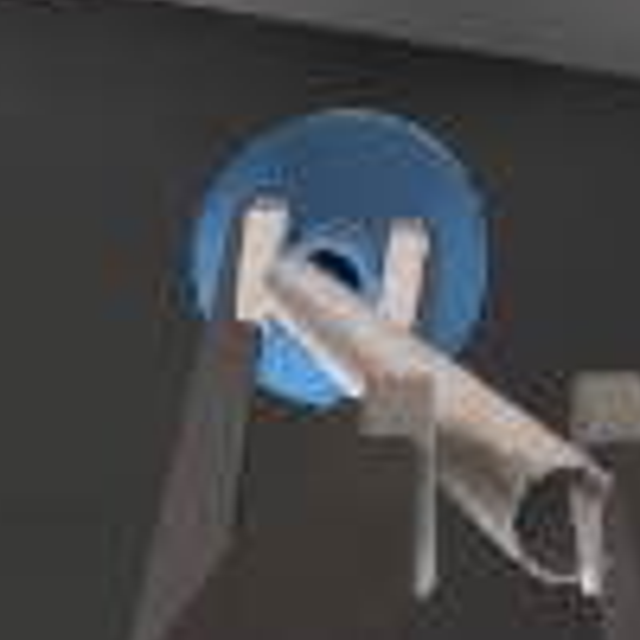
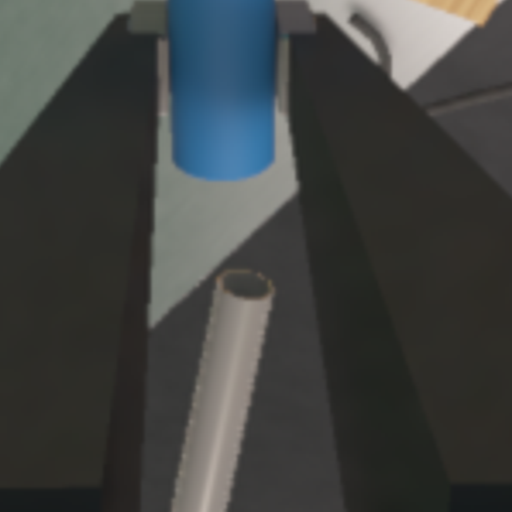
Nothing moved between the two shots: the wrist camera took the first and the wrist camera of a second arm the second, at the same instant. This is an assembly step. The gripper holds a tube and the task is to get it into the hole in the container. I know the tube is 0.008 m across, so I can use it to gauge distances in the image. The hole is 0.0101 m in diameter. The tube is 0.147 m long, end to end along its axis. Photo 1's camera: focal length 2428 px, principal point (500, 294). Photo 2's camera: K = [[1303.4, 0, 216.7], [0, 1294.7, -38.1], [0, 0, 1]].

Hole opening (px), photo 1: (324, 288)
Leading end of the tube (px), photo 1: (293, 288)
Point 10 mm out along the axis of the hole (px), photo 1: (320, 295)
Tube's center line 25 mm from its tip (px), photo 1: (319, 310)
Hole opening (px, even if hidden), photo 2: (223, 158)
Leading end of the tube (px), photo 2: (245, 284)
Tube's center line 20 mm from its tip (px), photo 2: (221, 400)
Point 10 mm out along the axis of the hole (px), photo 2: (224, 223)
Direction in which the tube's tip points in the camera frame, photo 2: [0.17, -0.93, -0.32]
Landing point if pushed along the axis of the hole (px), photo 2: (244, 153)
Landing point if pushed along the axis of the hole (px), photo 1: (304, 274)

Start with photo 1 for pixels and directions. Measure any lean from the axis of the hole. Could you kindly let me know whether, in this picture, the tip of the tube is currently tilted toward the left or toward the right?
The tip is tilted toward the left.

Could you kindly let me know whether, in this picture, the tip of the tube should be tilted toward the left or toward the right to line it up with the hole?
The tip should be tilted toward the right.

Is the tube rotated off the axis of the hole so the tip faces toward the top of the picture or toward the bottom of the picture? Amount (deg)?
1° up

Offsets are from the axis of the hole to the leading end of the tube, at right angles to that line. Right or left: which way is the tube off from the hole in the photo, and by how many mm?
Left, 2.6 mm

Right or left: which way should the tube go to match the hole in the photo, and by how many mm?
Right, 2.6 mm

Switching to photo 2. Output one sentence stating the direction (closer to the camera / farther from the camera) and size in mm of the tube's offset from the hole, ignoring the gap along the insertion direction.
The tube is 1.6 mm farther from the camera.

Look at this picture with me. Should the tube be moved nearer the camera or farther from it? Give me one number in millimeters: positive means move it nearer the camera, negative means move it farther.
+1.6 mm
